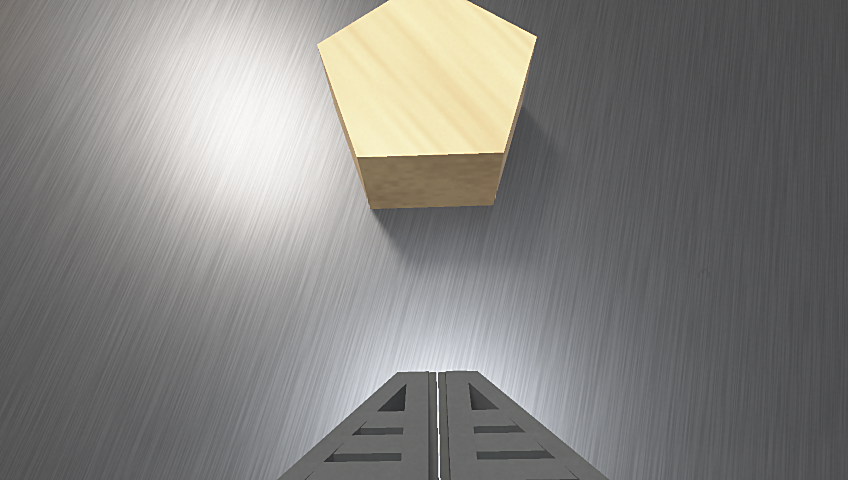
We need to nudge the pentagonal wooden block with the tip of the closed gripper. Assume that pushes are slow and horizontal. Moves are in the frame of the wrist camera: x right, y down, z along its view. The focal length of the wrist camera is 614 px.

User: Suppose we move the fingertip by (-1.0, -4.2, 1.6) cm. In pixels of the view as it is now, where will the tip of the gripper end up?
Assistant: (377, 136)

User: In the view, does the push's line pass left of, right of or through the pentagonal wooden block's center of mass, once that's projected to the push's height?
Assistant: Left of it

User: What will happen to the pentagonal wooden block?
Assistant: It slides, and turns clockwise by about 10° (seen from above).

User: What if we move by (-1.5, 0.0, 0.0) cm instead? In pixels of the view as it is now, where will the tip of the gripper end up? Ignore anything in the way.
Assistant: (337, 395)
